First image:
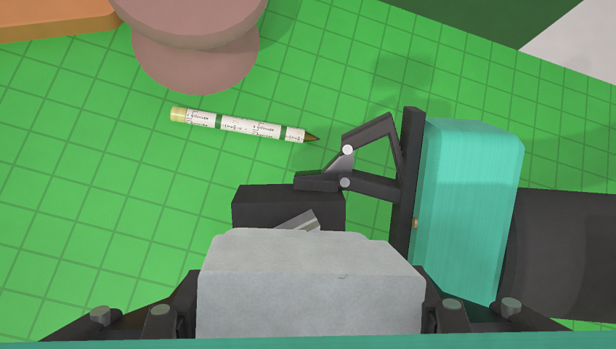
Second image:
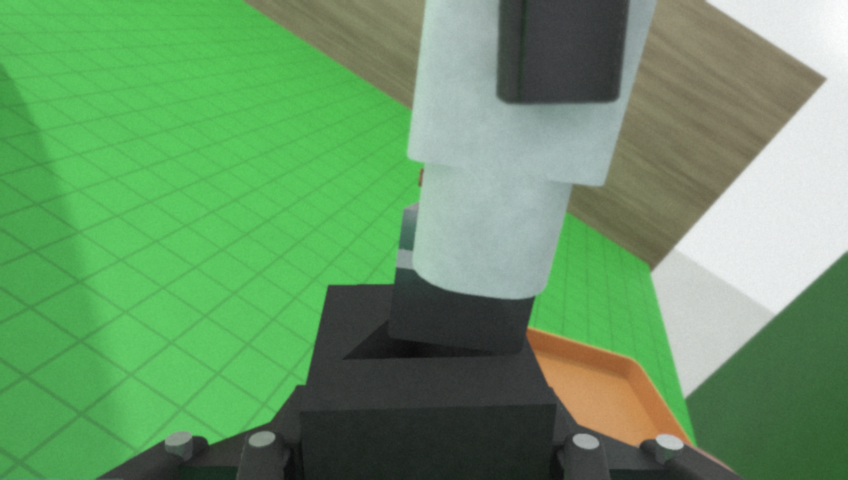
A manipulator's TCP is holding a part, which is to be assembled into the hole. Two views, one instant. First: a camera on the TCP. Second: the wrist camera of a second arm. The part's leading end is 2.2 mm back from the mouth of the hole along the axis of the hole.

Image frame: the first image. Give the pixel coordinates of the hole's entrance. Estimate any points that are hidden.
(289, 249)
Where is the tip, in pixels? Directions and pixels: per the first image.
(291, 237)
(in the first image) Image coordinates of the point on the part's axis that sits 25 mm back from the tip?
(296, 257)
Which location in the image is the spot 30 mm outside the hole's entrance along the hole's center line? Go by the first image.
(288, 284)
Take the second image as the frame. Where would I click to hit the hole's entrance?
(421, 333)
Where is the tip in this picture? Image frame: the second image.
(453, 325)
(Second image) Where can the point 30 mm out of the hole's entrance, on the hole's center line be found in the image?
(423, 198)
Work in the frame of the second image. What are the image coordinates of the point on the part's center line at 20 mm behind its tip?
(469, 240)
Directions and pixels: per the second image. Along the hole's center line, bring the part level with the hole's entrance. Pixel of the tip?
(453, 334)
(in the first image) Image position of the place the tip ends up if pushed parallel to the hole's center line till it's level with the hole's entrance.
(291, 235)
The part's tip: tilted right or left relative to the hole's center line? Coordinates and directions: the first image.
Left
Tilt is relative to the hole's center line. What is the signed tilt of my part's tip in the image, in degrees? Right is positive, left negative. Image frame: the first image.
-5°
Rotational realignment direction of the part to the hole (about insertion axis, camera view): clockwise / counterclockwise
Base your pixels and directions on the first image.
counterclockwise
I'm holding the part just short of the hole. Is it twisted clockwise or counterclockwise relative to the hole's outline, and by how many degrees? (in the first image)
Clockwise, 5 degrees.
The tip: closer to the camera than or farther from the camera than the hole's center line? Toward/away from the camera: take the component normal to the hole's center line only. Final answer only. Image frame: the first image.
Closer
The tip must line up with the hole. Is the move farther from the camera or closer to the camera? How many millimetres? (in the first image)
6.7 mm farther
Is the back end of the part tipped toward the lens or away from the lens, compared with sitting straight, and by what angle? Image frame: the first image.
Toward the lens, 7°
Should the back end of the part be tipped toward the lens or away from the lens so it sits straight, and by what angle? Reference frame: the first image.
Away from the lens, 7°
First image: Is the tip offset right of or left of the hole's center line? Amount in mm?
0.4 mm right
